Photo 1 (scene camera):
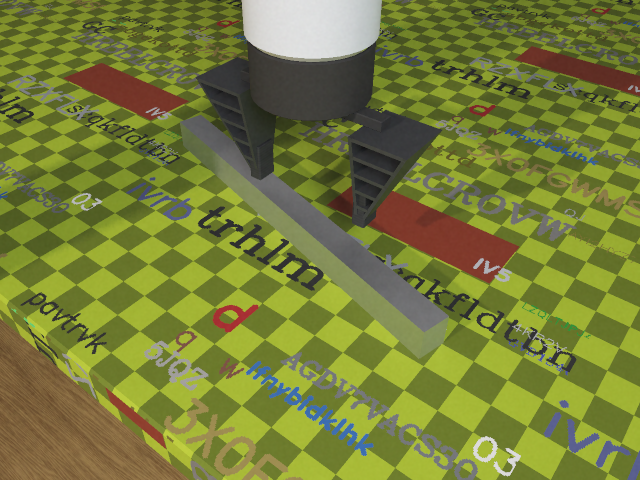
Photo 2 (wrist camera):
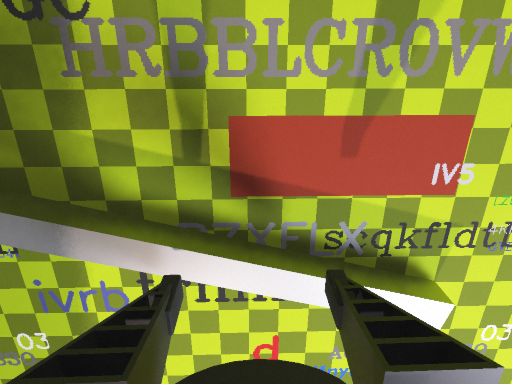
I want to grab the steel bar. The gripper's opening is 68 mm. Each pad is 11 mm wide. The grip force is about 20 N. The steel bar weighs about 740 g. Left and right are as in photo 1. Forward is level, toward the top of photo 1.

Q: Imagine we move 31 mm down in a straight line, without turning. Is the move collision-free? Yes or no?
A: No
